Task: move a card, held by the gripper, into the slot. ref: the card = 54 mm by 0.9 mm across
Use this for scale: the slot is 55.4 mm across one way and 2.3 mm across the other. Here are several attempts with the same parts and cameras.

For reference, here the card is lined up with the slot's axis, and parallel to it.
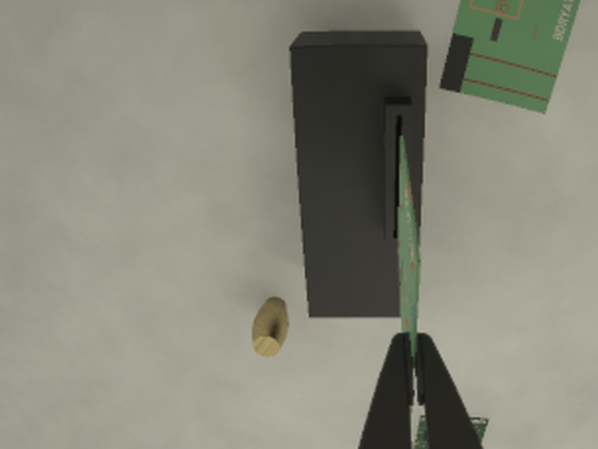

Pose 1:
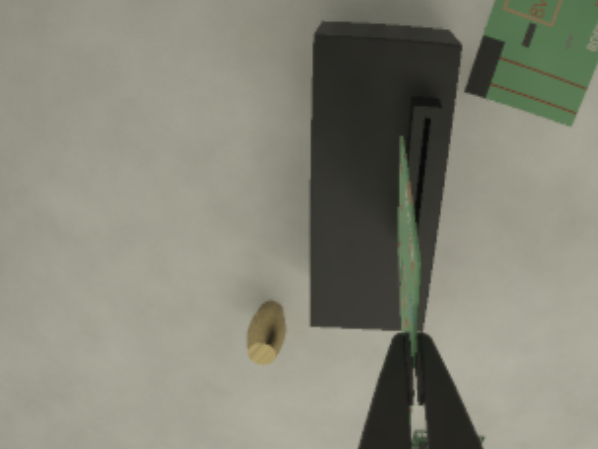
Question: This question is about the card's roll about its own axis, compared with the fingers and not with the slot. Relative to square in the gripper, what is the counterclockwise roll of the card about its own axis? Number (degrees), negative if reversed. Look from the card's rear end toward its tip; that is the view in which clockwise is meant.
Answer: 0
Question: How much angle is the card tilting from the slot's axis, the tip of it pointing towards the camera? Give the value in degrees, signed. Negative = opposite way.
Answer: 0
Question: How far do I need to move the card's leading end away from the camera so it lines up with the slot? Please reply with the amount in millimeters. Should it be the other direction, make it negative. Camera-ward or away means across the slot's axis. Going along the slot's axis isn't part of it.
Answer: -3.1
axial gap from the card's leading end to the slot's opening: 6.1 mm
